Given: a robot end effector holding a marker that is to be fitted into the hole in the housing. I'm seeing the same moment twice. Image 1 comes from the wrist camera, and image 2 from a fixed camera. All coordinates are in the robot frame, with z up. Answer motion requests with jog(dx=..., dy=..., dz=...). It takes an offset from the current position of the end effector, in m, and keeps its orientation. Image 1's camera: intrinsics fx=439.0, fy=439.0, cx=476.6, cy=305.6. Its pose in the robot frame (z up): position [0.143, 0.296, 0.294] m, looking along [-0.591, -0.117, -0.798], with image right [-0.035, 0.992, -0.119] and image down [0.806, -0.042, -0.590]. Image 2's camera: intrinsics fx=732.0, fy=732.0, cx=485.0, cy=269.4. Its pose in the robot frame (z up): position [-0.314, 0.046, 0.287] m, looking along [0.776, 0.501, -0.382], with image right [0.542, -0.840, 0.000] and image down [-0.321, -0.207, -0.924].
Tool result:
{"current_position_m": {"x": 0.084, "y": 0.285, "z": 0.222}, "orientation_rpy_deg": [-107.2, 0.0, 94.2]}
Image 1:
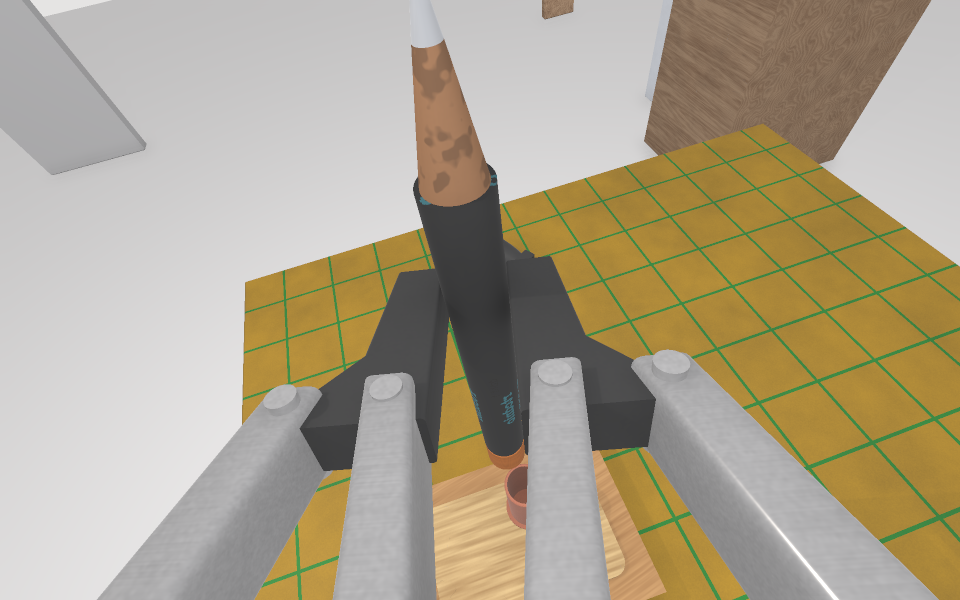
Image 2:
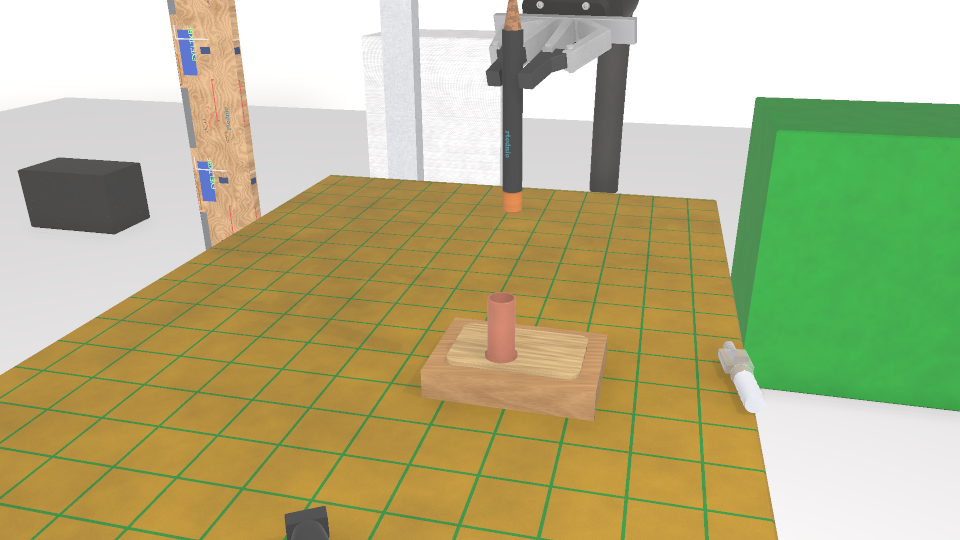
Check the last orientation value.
[-107.2, 0.0, 94.2]
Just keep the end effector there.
jog(dx=0.000, dy=0.000, dz=0.000)
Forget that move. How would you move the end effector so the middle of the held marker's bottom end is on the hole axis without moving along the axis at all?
jog(dx=-0.005, dy=0.005, dz=0.000)
